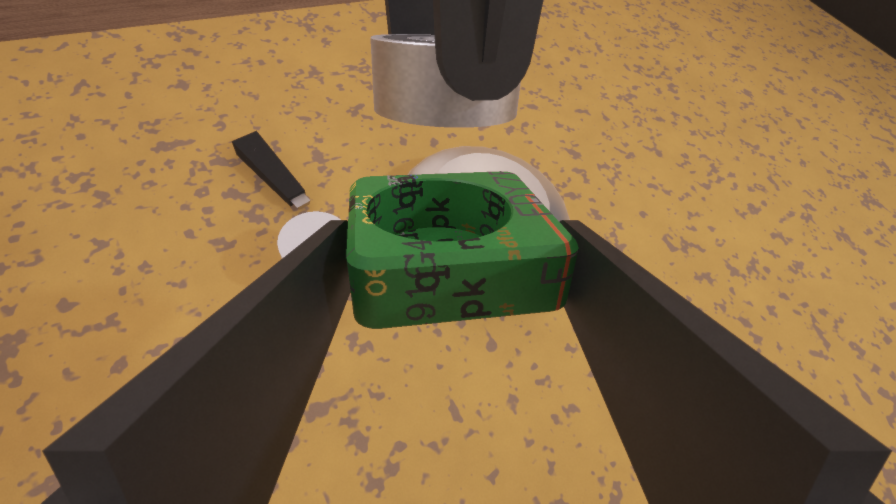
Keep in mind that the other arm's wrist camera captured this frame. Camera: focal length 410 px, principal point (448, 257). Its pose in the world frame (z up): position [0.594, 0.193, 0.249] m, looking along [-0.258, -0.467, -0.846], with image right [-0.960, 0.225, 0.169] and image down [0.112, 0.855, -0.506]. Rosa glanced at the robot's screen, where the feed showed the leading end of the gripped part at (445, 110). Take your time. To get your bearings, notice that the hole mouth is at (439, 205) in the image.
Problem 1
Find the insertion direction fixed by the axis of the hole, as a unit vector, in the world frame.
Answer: [-0.01, 0.47, -0.88]

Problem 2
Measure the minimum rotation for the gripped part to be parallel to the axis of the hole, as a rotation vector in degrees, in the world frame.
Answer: [0, 1, 0]

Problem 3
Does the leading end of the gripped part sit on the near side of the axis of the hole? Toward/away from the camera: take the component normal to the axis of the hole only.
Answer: No

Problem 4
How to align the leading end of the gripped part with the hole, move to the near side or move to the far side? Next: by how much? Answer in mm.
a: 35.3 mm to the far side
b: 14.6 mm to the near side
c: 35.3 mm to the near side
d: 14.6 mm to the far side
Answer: b

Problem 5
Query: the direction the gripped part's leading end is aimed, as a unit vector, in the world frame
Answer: [0.00, 0.48, -0.88]

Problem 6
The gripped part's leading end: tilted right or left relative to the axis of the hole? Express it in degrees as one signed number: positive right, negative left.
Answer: -1

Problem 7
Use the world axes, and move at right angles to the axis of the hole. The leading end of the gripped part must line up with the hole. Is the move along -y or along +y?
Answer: +y

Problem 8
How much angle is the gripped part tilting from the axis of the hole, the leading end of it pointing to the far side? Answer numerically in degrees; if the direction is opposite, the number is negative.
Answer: -1
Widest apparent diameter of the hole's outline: 145 px
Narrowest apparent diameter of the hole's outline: 61 px
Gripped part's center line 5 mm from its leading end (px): (446, 91)
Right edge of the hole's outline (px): (510, 206)
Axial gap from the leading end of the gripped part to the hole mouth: 22.8 mm
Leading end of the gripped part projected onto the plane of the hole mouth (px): (443, 185)
